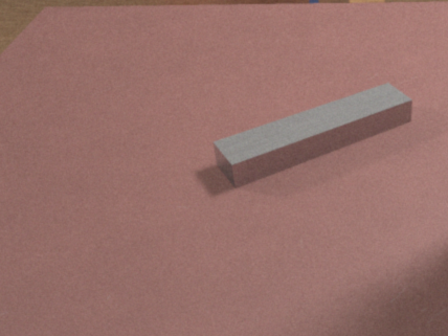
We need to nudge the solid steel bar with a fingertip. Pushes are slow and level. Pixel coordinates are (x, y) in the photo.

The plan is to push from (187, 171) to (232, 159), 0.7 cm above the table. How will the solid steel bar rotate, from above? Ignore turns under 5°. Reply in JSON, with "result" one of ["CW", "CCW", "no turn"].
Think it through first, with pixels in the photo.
In the photo, it goes mostly right.
The center of mass is at (318, 131).
The push's line passes through the center of mass.
Pushing right, through the center of mass, slides it with almost no turn.
Answer: {"result": "no turn"}
